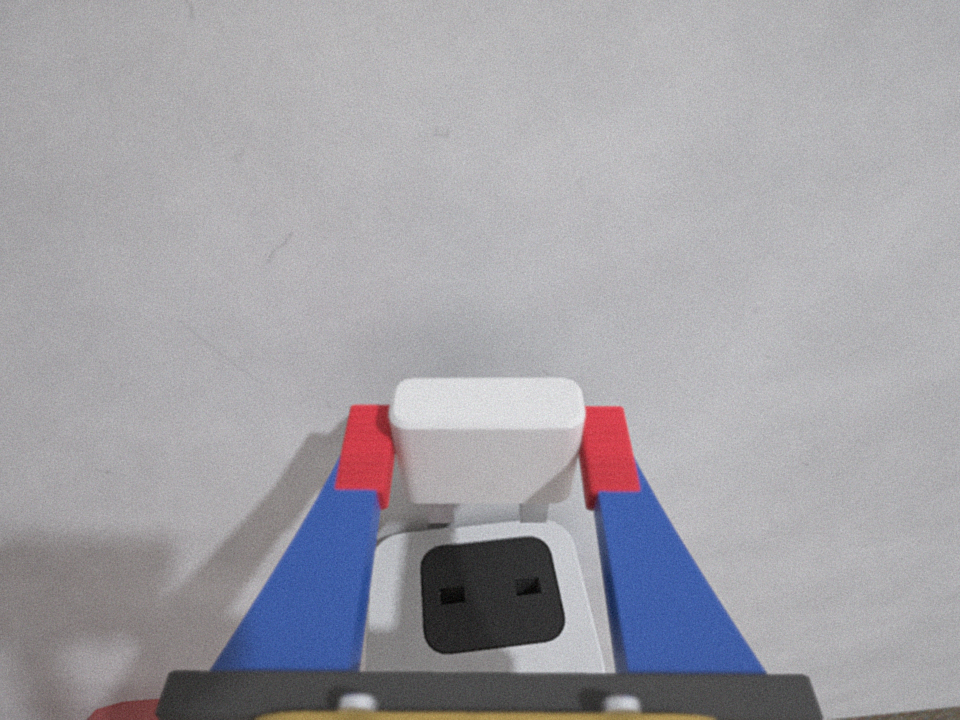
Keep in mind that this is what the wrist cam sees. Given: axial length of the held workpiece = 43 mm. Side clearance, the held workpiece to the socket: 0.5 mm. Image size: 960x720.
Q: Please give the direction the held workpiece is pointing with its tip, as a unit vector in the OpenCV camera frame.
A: [0.01, 0.71, 0.70]
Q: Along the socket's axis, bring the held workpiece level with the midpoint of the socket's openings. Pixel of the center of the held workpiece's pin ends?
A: [486, 587]
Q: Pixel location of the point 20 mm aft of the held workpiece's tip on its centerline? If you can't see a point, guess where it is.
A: [487, 468]
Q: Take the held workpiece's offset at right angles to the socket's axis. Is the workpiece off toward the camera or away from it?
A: away
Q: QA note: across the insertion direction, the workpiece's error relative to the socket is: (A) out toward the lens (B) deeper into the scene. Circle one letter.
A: B
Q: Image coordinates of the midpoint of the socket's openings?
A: [490, 590]
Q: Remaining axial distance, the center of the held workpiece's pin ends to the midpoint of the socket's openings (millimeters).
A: 39 mm
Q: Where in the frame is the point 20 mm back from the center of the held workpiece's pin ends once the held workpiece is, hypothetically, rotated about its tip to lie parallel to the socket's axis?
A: [487, 469]
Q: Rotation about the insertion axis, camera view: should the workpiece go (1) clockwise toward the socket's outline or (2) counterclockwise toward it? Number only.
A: 2
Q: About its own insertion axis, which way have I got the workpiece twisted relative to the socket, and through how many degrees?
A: Clockwise, through 7 degrees.
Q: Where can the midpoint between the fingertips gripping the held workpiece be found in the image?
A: [486, 414]
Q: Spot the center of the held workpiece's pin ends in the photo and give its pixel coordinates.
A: [487, 516]
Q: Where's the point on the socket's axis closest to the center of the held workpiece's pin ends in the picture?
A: [491, 520]
